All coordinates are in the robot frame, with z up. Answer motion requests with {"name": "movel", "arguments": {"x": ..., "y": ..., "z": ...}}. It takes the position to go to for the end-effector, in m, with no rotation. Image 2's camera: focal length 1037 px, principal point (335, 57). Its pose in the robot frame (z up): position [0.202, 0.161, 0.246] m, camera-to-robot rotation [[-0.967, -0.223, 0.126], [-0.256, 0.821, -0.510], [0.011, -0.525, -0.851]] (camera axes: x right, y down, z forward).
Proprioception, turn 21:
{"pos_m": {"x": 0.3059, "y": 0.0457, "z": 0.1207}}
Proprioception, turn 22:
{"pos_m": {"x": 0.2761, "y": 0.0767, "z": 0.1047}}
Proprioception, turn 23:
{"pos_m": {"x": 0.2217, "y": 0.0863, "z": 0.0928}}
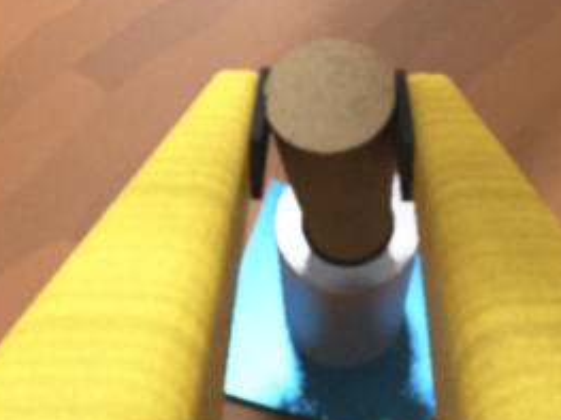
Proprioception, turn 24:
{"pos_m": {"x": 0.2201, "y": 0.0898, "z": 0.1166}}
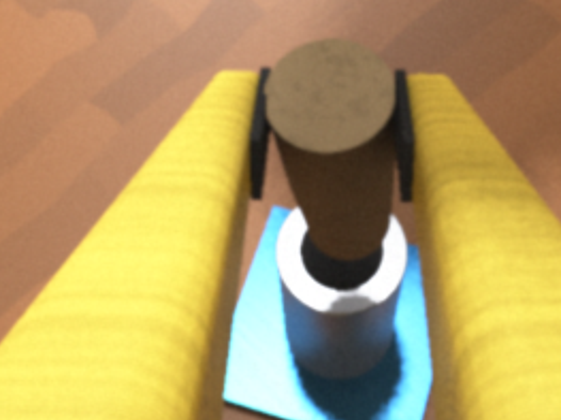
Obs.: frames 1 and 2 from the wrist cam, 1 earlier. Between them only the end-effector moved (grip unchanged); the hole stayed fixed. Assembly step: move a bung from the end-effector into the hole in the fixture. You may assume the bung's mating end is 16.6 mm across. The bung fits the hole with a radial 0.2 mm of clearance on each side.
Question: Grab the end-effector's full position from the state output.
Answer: {"x": 0.2201, "y": 0.0898, "z": 0.1166}

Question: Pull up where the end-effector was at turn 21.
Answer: {"x": 0.3059, "y": 0.0457, "z": 0.1207}
